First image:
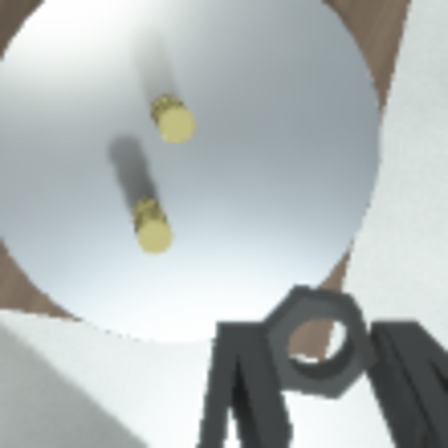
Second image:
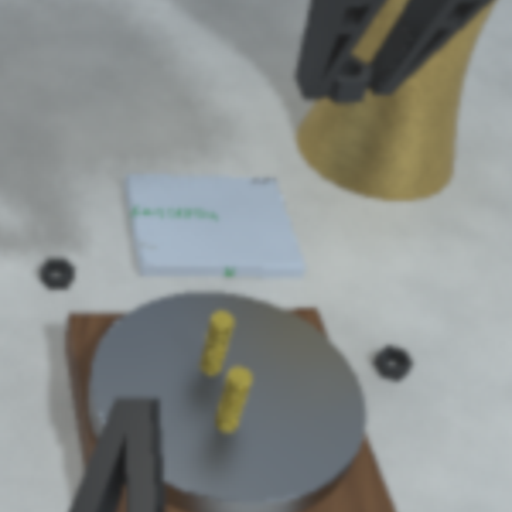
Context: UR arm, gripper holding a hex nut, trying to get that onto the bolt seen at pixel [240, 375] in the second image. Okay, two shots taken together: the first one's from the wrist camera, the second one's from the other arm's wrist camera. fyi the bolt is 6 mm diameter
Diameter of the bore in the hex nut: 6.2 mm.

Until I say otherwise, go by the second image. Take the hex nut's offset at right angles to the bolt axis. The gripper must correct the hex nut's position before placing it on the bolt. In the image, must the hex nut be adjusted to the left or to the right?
To the left
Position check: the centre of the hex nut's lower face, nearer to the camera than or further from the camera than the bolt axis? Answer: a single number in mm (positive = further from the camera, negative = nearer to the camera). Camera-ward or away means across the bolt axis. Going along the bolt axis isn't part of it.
12.4
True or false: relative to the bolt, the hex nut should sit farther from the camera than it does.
False
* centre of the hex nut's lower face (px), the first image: (312, 332)
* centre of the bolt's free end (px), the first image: (155, 237)
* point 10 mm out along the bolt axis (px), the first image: (160, 253)
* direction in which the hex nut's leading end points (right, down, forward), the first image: [0.08, -0.24, 0.97]
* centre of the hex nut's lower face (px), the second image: (341, 90)
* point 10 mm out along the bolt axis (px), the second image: (248, 346)
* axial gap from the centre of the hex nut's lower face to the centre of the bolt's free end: 73.4 mm
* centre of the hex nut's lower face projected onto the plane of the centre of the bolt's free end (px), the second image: (262, 344)
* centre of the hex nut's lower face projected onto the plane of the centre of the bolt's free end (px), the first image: (214, 187)
